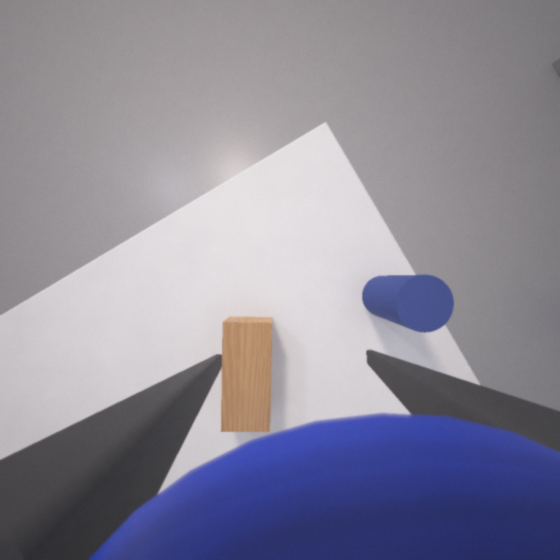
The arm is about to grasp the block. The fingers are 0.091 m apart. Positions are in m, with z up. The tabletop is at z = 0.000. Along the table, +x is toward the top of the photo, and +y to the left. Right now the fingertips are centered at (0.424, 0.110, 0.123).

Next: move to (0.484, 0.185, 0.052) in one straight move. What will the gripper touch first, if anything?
Nothing

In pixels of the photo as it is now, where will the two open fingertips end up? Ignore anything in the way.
(155, 269) and (256, 266)

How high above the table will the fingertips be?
0.052 m
